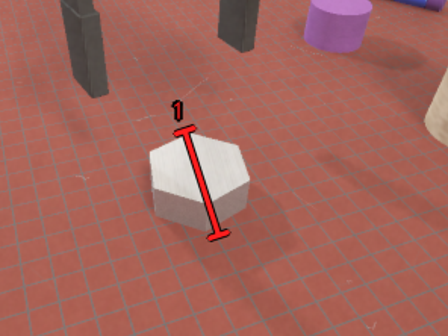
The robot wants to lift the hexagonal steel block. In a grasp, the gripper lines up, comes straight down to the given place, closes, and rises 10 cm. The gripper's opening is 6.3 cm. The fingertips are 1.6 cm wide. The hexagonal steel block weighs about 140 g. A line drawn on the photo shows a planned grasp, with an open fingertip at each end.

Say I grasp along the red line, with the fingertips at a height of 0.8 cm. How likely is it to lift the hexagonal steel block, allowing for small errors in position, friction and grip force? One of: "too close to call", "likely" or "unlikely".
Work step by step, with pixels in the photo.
Open fingertips: [184, 130] and [218, 235]
Way in: clear.
The fingers overlap it by 0.8 cm from their tips.
Width at the pads: 4.1 cm
Once gripped, the pads press on it head-on.
Weight: about 140 g
Center of mass: [197, 179], 0.1 cm horizontally from the middle of where it's gripped
The pads can hold that.
Answer: likely
